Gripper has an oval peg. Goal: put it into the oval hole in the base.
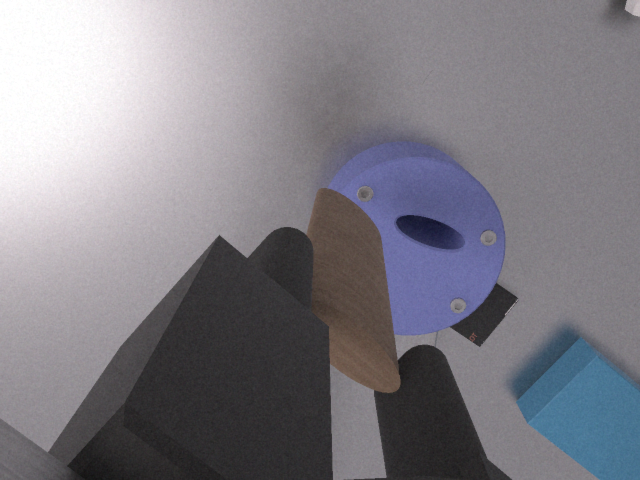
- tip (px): (349, 217)
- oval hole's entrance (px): (431, 233)
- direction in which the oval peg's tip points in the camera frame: [0.05, -0.28, 0.96]
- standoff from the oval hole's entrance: 36.5 mm
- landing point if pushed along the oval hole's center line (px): (346, 195)

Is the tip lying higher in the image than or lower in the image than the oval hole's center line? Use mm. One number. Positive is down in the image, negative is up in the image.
-15.8

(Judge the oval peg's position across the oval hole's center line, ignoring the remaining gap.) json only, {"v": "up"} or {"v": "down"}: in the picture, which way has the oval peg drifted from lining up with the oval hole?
{"v": "up"}

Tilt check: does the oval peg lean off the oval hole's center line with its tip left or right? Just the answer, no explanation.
right

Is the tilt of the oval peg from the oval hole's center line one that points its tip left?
no

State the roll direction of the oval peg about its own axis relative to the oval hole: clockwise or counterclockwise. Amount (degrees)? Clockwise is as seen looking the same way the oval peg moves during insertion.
clockwise, 22°

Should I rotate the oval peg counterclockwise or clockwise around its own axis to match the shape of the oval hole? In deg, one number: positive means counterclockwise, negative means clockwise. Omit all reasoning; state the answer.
22

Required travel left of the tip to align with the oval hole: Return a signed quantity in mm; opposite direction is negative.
-35.7

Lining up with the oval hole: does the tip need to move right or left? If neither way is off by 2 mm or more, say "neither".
right
